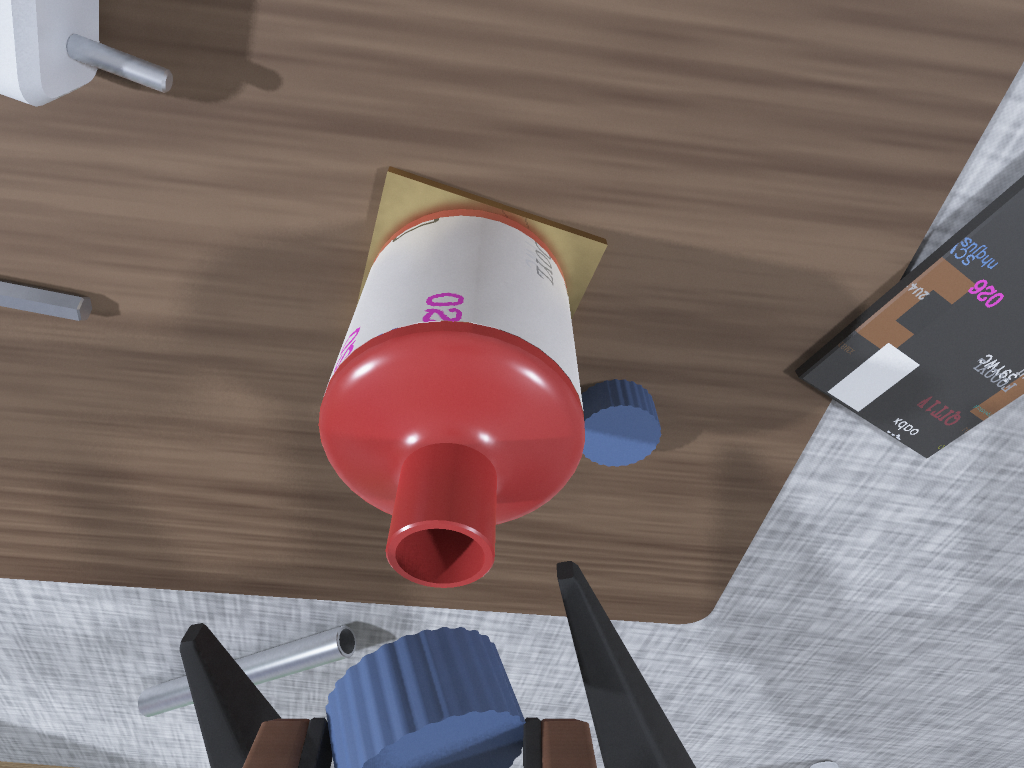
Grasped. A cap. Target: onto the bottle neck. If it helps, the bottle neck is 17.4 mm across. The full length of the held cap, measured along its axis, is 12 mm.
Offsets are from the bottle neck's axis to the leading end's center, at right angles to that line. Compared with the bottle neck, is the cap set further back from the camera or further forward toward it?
Further back

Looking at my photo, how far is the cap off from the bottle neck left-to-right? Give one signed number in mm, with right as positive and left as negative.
-1.4 mm

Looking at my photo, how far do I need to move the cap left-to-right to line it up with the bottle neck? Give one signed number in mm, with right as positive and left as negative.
+1.4 mm

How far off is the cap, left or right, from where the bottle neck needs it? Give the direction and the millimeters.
1.4 mm left

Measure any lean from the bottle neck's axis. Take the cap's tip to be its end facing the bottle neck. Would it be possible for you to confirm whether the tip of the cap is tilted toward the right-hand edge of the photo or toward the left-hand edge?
It is tilted toward the left-hand edge.

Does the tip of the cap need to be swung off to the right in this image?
Yes.

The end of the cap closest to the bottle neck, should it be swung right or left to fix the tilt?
It should be swung right.

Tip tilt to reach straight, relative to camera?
5° toward the camera.
